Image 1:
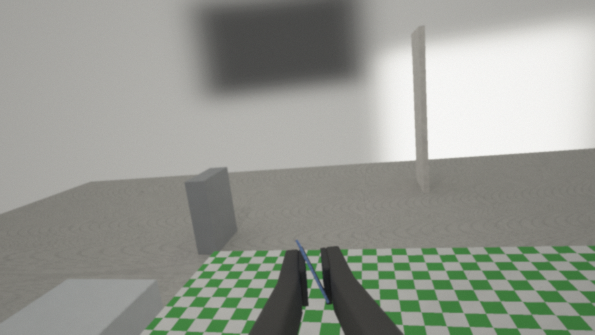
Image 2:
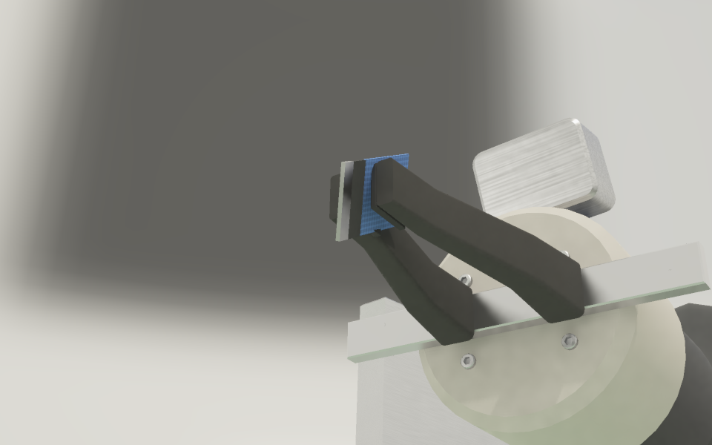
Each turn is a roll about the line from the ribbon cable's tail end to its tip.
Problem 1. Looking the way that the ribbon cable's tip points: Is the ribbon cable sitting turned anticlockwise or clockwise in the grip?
Anticlockwise
